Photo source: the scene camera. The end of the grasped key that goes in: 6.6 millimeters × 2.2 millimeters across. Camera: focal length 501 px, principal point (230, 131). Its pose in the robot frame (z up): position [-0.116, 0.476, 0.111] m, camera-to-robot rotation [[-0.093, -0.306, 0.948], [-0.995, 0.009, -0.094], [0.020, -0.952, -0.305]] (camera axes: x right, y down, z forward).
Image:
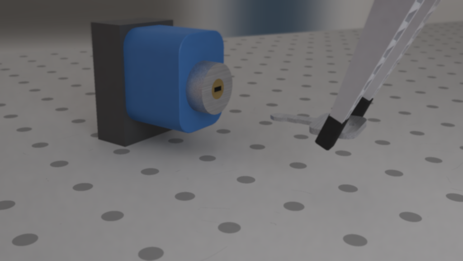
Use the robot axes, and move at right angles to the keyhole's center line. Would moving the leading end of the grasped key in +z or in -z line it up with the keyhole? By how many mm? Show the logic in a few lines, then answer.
Move down in the image ≈ -9.6 mm, along [-0.22, 0.19, -0.96]
Move away from the camera ≈ 7.0 mm, along [0.74, -0.61, -0.29]
z: -9.6 × -0.96 + 7.0 × -0.29 = 7.2 mm
Answer: 7.2 mm +z

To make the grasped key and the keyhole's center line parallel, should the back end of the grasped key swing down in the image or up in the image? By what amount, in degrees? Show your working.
Tip at (271, 116)
50 mm back along its center line: (360, 128)
If it were straight, that would be at (358, 133)
The difference has a component of 5.2 px up in the image
At about 2.02 px/mm, that's 5.2 / 2.02 = 2.6 mm
Its back end leans asin(2.6 / 50) = 3° that way, so its tip points down in the image
Answer: 3 deg down

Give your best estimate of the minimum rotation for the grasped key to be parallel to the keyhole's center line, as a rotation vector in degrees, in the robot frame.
[2, -1, -3]

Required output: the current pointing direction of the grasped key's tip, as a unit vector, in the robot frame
[0.60, 0.80, -0.04]

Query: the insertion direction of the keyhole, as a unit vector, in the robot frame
[0.64, 0.77, 0.00]

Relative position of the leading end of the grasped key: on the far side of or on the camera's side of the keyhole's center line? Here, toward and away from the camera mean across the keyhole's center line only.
Camera's side

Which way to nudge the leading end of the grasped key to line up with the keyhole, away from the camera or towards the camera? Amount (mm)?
7.0 mm away

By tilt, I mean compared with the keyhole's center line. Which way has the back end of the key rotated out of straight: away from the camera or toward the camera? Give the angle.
Away from the camera, 2°

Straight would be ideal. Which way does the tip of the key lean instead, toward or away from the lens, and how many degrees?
Toward the lens, 2°
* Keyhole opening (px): (217, 88)
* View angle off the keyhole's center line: 55 deg
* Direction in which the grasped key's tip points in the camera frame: [-0.85, -0.14, 0.51]
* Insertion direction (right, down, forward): [-0.82, -0.19, 0.53]

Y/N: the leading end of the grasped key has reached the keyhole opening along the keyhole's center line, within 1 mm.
No
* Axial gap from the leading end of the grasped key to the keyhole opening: 43.1 mm
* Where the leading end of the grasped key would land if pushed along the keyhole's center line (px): (208, 103)
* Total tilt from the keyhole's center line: 3 deg
